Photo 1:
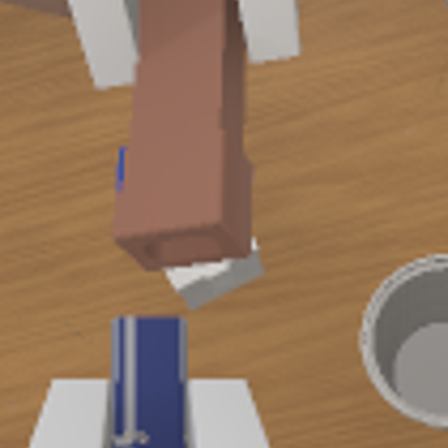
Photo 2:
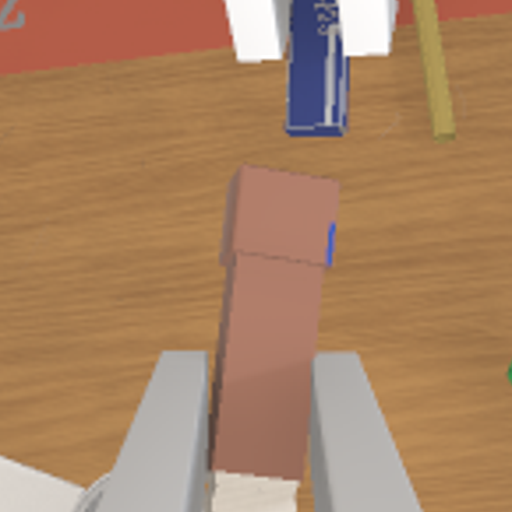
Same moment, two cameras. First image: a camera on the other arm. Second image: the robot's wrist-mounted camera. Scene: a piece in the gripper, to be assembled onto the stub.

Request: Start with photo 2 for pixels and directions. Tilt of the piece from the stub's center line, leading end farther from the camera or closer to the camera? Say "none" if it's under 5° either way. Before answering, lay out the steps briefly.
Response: If it were straight, the piece would be seen about 72° from end-on
It's seen about 72° from end-on
Its rear end leans 72 - 72 = 0°
Answer: none
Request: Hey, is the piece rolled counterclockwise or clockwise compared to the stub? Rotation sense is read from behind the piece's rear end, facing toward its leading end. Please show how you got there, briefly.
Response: Across its leading end, its midline runs from (234, 172) to (331, 189)
Matched to the stub, that would run from (234, 179) to (333, 182)
So it's rolled about 25° clockwise
Answer: clockwise
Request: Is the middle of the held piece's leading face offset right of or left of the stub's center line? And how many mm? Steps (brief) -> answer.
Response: Leading end at (283, 181), stub at (316, 131)
Gap along the axis ≈ 7.5 mm
Pushed straight on, it lands at (285, 125)
Its miss has a component of 30.5 px left
Scale that way ≈ 7.83 px/mm
Offset = 30.5 / 7.83 = 3.9 mm
Answer: 3.9 mm left
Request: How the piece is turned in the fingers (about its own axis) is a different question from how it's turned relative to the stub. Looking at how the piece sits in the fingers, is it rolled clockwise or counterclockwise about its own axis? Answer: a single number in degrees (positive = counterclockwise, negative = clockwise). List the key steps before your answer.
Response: Across its leading end, its midline runs from (234, 172) to (331, 189)
Square in the fingers, that would run from (233, 176) to (333, 186)
So it's rolled about 12° clockwise
Answer: -12
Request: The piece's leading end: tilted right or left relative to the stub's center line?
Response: right
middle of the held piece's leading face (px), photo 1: (181, 249)
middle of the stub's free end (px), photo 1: (149, 323)
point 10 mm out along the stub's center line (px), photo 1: (149, 238)
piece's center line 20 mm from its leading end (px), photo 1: (189, 87)
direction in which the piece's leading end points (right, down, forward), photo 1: [-0.05, 0.91, -0.41]
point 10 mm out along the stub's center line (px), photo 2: (313, 205)
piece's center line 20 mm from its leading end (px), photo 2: (266, 336)
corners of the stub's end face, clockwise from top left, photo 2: (282, 126), (344, 124), (348, 135), (289, 137)
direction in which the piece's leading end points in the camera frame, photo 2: [0.11, -0.96, 0.26]
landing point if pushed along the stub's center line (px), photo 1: (182, 314)
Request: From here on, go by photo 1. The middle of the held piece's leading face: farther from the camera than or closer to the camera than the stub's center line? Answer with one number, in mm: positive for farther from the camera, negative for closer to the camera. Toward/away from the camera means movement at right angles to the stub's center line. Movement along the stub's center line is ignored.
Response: -2.4
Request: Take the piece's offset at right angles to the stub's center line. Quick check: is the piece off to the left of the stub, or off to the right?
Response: It's off to the right.
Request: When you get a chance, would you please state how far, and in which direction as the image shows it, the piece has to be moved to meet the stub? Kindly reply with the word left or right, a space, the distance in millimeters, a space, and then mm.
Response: left 3.5 mm
